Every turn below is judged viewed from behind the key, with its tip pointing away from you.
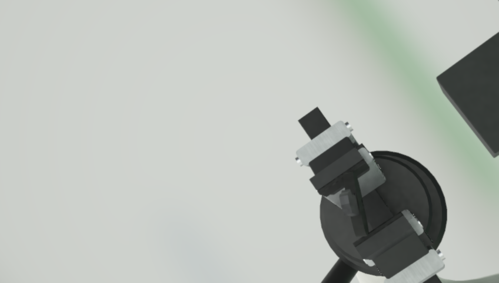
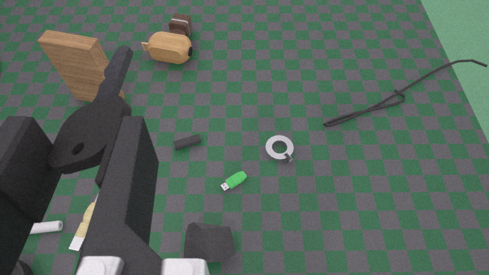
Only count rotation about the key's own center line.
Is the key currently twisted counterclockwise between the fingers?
yes

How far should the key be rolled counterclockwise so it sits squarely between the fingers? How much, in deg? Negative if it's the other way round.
-23.0

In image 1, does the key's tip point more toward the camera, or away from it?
toward
